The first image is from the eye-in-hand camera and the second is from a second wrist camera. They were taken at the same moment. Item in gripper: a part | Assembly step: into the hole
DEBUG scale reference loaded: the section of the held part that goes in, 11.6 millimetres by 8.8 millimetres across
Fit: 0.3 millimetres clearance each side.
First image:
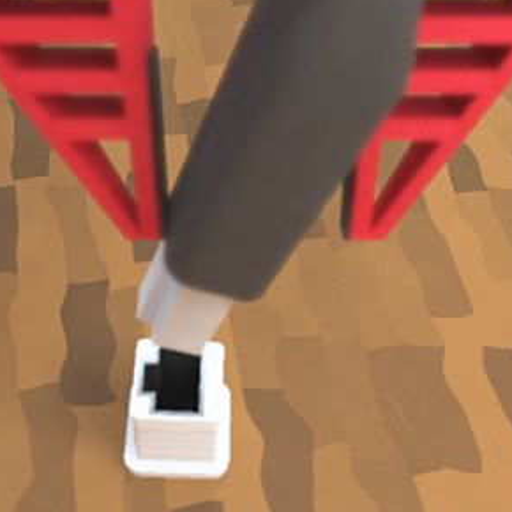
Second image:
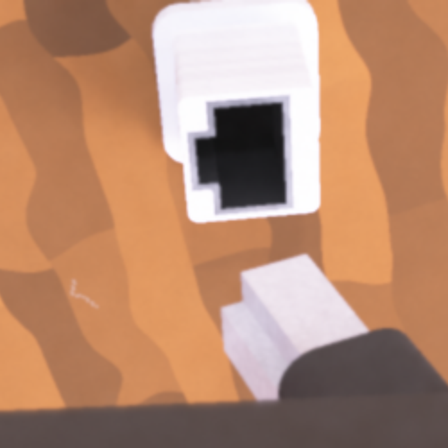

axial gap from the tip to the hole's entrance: 23 mm
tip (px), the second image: (275, 312)
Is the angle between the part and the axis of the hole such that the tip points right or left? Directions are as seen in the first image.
left
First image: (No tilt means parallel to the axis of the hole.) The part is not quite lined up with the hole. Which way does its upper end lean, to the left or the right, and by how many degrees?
To the right, 18°
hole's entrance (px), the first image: (178, 379)
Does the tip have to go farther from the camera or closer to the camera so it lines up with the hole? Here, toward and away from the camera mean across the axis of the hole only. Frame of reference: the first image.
farther
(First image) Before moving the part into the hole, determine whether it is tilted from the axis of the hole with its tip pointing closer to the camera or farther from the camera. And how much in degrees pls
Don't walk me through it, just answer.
farther, 1 degree
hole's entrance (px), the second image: (251, 156)
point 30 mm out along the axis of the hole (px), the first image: (178, 258)
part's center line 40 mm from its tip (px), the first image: (309, 77)
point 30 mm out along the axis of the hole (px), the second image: (280, 326)
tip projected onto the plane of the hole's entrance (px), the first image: (177, 398)
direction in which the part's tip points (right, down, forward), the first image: [-0.38, 0.47, 0.80]
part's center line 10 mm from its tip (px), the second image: (319, 372)
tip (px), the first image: (177, 314)
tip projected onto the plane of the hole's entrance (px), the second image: (253, 186)
